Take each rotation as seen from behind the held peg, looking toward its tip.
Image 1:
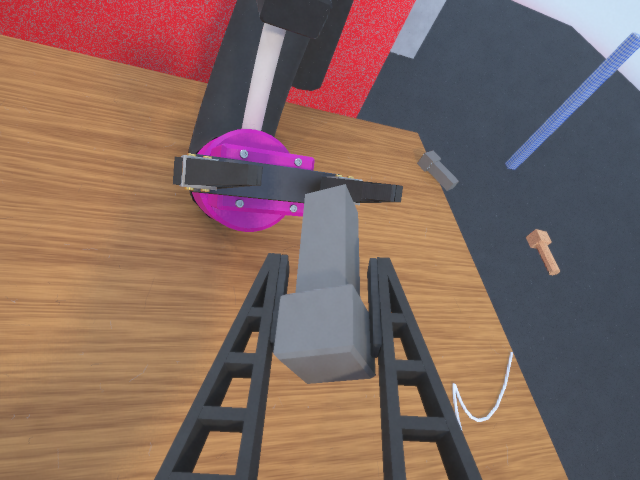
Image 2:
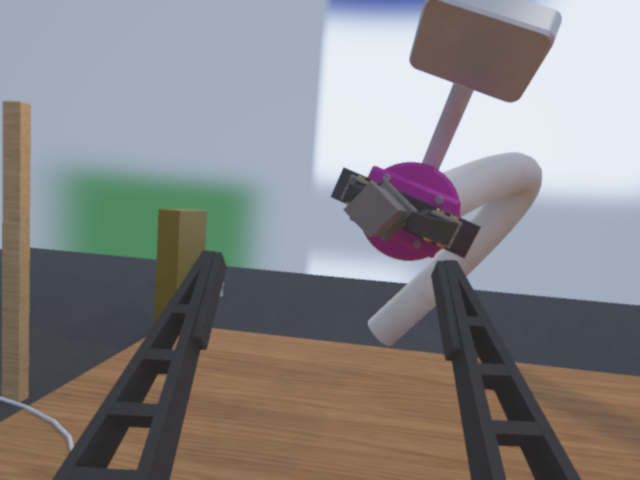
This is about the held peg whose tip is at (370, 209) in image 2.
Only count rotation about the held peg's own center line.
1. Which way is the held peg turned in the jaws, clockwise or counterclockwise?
counterclockwise
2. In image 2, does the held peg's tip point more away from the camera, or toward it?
toward
